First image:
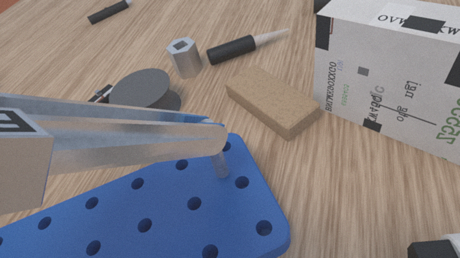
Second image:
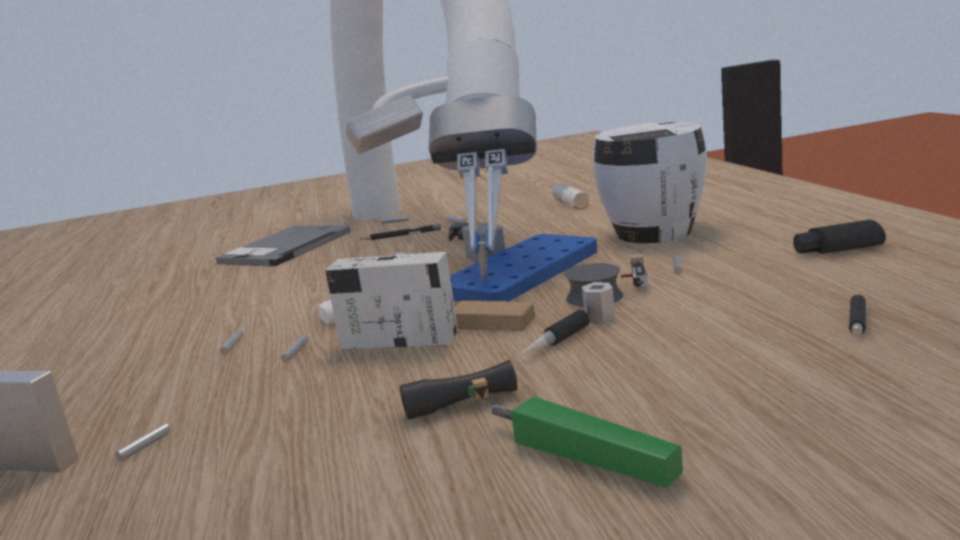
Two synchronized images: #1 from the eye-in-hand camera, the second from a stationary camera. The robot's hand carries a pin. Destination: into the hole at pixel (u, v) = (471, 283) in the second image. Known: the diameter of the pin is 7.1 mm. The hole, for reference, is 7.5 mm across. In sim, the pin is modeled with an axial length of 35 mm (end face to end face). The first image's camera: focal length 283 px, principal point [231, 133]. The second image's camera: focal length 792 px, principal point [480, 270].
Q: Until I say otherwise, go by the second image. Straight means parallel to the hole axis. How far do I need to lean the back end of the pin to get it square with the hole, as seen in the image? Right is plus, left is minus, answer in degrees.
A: -4°

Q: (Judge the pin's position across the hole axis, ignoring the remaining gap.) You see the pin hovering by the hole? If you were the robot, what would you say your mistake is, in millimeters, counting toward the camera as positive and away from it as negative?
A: +0.9 mm

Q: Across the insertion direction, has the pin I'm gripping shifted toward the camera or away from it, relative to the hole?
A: It has shifted toward the camera.

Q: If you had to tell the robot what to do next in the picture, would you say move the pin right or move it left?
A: I'd say move it left.

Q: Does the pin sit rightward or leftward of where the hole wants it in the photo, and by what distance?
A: Rightward, 11.7 mm

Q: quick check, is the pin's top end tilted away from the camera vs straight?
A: no

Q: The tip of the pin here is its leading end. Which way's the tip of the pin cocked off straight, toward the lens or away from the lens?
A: Away
